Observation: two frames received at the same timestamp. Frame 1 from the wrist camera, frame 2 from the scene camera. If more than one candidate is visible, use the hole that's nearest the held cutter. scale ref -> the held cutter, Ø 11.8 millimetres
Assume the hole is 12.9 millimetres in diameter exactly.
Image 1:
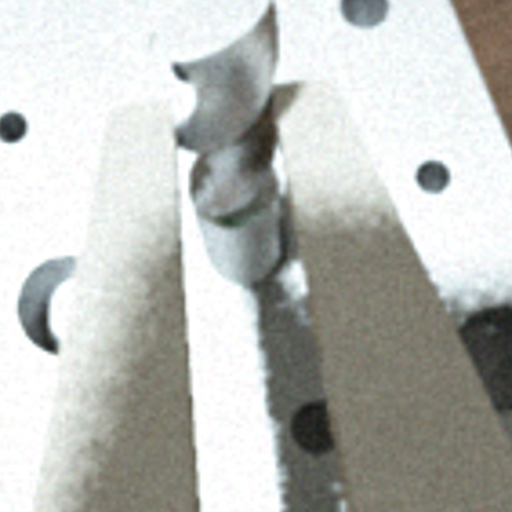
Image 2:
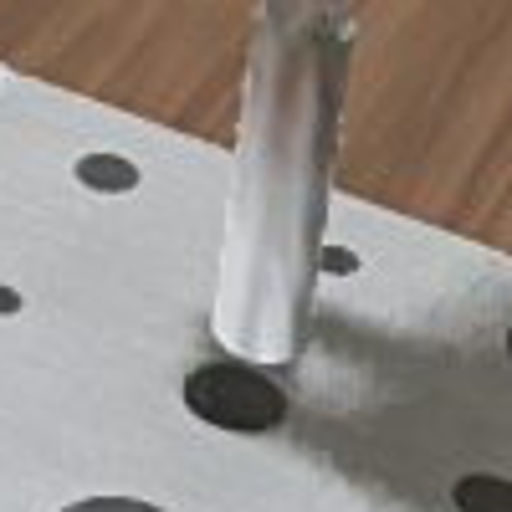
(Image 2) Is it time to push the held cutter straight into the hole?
No. Move the held cutter 2.0 mm left and 3.4 mm away from the camera. Then slide it straight in.
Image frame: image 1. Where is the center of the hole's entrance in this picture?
[251, 242]
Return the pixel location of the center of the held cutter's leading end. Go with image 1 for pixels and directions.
[241, 250]
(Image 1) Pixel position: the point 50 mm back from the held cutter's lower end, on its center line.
[231, 175]
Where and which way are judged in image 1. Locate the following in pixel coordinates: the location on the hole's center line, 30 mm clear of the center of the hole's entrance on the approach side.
[248, 202]
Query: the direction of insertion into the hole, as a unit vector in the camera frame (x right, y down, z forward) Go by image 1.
[0.07, 0.31, 0.95]
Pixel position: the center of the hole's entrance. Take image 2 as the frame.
[235, 396]
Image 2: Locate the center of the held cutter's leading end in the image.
[259, 339]
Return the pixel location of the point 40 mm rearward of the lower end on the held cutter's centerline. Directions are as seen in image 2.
[298, 62]
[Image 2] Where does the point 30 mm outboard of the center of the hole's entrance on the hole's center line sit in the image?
[262, 196]
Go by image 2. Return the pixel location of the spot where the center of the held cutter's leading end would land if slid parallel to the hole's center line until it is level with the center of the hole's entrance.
[249, 416]
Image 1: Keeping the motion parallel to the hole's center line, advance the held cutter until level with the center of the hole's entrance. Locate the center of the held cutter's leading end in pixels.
[242, 263]
